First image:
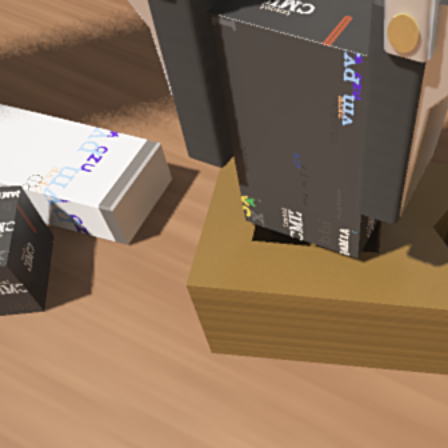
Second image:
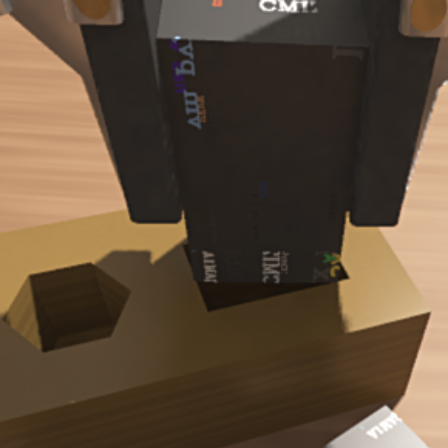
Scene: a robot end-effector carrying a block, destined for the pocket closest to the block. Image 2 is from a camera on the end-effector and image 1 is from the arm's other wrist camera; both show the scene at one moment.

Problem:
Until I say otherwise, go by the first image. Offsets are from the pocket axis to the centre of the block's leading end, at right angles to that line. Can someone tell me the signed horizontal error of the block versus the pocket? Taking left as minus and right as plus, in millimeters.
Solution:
-0.7 mm

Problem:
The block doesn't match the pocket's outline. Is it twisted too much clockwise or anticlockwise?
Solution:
clockwise

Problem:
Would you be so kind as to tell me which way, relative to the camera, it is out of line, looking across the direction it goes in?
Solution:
Toward the camera
